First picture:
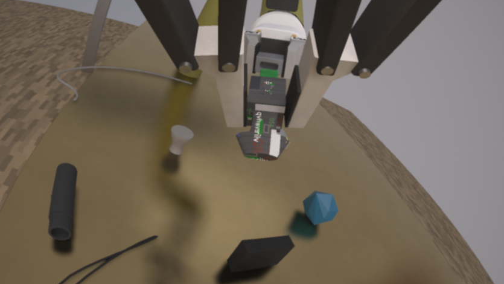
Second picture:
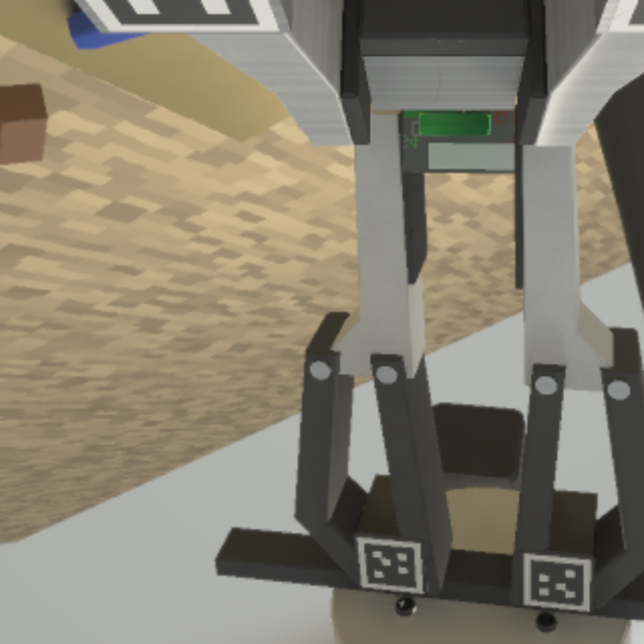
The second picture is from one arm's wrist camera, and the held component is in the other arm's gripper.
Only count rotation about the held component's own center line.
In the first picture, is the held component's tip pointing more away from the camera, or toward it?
away
